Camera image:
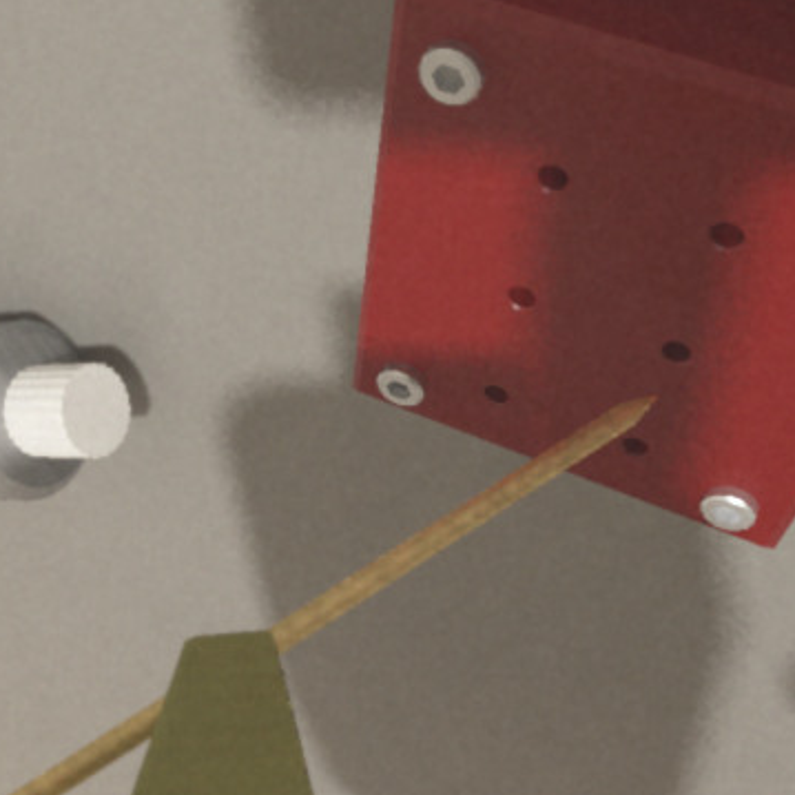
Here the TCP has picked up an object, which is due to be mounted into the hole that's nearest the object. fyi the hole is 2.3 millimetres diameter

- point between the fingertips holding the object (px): [240, 663]
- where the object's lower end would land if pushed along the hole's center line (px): [674, 350]
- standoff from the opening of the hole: 5.2 mm
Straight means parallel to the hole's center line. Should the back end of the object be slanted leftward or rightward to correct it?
It should be slanted rightward.
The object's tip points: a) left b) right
b
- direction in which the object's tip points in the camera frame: [0.83, -0.50, 0.26]
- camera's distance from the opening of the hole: 11.3 cm
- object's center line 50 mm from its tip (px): [117, 742]
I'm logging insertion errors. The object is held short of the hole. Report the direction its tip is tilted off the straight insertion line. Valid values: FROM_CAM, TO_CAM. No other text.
TO_CAM
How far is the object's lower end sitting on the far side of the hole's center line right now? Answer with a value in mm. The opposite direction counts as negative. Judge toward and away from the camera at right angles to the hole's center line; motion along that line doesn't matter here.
-0.4
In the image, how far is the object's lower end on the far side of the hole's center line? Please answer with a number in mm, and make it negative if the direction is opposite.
-0.4
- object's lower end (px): [655, 396]
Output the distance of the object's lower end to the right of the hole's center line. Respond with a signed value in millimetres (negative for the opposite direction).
-0.2
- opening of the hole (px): [676, 353]
